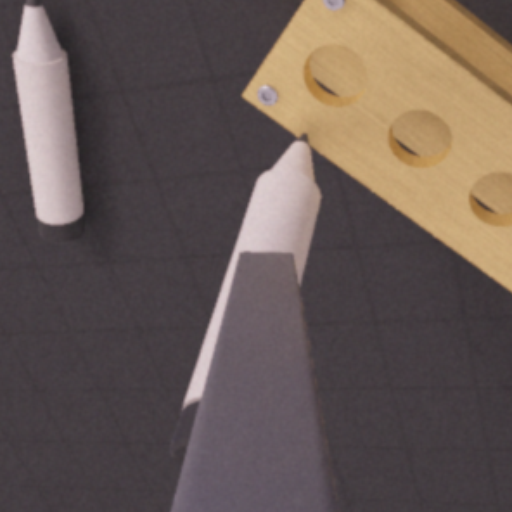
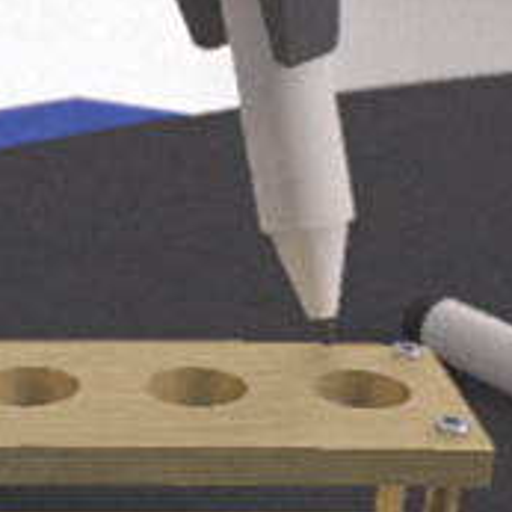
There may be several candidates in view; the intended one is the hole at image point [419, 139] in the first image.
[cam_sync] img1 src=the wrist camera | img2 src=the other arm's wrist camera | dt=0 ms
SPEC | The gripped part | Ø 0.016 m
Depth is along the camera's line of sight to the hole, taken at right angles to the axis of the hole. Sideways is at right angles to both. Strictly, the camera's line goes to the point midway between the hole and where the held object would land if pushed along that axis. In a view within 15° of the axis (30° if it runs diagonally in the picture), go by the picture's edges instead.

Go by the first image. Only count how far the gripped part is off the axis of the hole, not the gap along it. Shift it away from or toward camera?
Toward
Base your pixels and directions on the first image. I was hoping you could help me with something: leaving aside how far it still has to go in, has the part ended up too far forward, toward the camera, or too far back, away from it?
back
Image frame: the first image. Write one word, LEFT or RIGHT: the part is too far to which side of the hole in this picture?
LEFT
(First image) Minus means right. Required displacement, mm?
-27.5 mm
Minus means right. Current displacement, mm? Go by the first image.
27.5 mm
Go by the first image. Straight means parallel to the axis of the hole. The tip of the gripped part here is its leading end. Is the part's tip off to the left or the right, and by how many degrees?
The left, 9°
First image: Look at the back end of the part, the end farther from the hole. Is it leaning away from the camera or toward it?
Away
